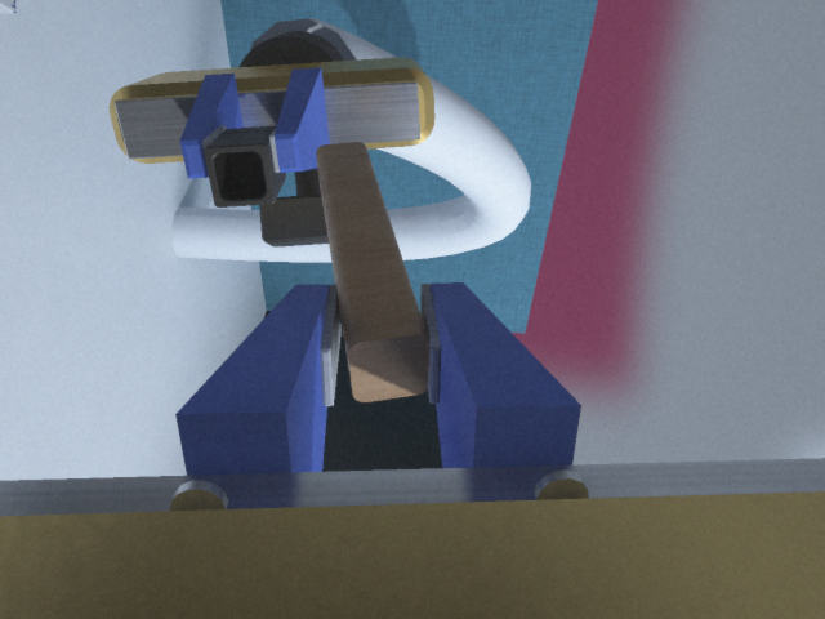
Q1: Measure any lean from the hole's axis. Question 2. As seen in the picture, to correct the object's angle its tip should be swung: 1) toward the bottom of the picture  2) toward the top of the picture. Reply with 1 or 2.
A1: 1
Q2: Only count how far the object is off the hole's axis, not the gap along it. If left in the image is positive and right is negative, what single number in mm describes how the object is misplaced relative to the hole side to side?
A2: -30.3 mm
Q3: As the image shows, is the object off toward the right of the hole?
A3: Yes
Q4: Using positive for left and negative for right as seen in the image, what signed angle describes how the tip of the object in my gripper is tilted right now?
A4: 8°
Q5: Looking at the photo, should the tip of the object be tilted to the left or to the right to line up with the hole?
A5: To the right.
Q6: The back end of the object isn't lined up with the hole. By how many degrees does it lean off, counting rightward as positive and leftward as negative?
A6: +8°
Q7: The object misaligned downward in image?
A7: No
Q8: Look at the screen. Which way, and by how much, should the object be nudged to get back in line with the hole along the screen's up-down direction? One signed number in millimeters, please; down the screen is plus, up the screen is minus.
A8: +6.3 mm
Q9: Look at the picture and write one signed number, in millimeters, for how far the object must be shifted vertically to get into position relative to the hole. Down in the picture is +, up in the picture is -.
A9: +6.3 mm
